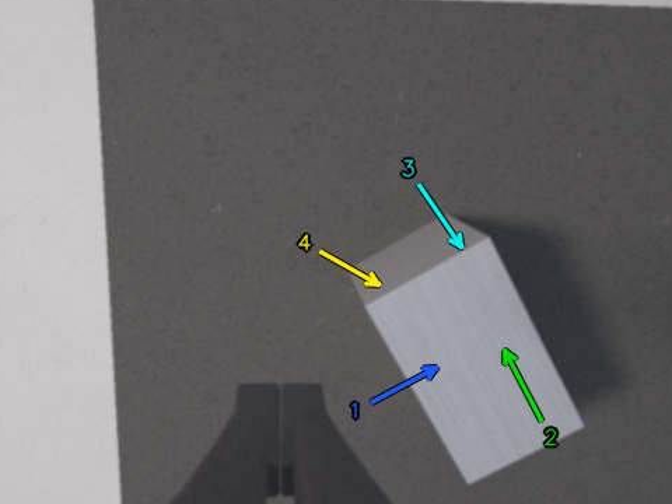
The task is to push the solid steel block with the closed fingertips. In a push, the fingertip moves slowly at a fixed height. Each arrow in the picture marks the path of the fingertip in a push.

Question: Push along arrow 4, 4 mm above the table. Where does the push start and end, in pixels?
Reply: From (321, 252) to (378, 284)

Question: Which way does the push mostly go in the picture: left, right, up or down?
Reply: right

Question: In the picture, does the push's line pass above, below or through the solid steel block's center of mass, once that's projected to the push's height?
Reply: Through it

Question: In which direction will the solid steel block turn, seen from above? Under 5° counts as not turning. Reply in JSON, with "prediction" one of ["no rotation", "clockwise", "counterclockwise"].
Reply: {"prediction": "no rotation"}
